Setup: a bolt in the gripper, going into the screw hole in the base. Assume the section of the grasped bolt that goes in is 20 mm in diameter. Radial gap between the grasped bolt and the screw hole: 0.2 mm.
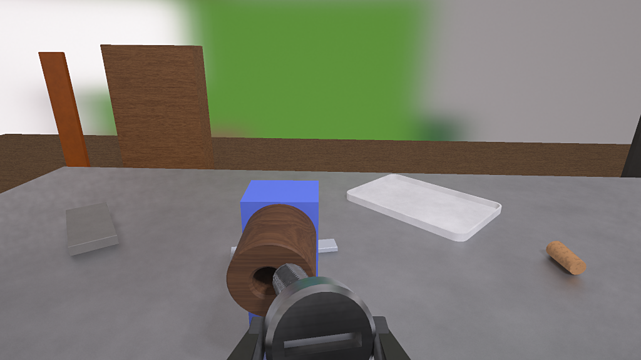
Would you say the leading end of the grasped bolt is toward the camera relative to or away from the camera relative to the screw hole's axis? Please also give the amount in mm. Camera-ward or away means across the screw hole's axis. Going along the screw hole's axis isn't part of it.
8 mm toward
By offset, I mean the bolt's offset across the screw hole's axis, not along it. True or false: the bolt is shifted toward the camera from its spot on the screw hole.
True
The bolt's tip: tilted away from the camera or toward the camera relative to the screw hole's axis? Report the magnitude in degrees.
25 degrees away
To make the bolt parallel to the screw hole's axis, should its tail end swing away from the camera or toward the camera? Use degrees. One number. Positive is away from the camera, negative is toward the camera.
25
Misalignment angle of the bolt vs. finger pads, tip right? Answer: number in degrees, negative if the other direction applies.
-12
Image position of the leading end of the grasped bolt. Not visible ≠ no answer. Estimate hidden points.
(289, 279)
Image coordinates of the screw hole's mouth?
(268, 283)
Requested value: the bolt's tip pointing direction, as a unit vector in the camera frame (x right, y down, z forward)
[-0.21, 0.05, 0.98]
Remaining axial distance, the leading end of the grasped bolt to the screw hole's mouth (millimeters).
4 mm
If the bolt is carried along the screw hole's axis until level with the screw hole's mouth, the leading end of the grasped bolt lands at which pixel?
(289, 275)
